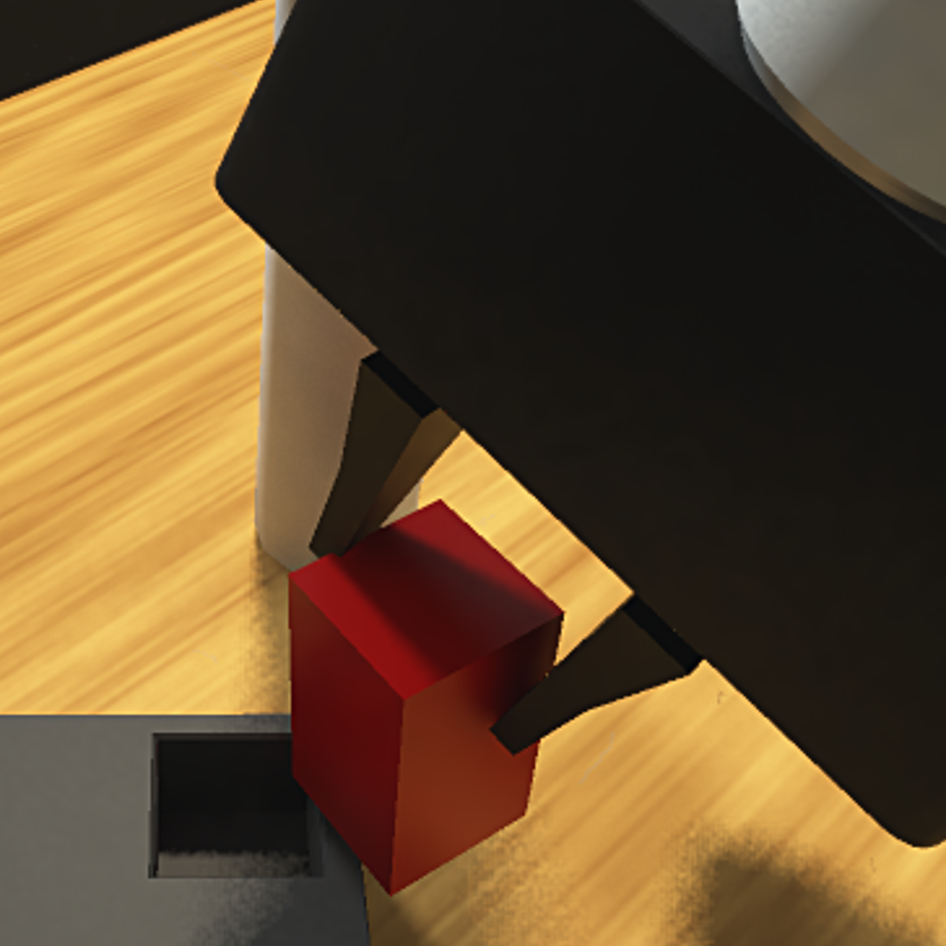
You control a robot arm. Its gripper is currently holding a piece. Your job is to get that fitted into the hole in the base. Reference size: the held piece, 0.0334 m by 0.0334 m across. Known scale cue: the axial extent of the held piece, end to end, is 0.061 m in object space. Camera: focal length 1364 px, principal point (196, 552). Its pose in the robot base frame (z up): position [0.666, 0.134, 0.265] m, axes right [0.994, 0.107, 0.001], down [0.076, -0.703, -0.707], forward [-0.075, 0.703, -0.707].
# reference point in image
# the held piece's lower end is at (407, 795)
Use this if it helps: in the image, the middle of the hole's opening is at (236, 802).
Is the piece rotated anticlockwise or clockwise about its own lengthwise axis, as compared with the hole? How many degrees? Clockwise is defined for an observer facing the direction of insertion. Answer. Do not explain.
anticlockwise, 31°
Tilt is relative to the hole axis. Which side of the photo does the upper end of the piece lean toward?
The left.
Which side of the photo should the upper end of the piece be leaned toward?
The right.
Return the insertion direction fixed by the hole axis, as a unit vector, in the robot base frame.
[0.00, 0.00, -1.00]
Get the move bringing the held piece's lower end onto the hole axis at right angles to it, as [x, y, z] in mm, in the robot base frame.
[-34.4, -2.2, 0.0]
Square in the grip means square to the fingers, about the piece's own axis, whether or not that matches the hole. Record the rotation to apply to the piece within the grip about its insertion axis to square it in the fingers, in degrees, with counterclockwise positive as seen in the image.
+14°
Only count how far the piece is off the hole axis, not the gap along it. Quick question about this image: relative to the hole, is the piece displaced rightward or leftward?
It's displaced rightward.
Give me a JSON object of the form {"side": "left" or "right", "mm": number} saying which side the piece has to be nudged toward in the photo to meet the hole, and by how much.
{"side": "left", "mm": 34.2}
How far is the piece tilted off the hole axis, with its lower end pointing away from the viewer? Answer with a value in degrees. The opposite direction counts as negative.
1
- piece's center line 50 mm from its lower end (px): (420, 634)
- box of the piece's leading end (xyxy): [292, 704, 525, 897]
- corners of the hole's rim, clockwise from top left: (156, 737), (313, 736), (324, 873), (153, 874)
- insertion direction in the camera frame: [0.00, 0.71, 0.71]
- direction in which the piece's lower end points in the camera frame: [0.07, 0.70, 0.72]
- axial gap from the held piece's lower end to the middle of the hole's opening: 4.7 mm
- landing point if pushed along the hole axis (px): (404, 808)
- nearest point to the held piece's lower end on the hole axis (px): (237, 789)
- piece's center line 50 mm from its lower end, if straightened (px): (438, 630)
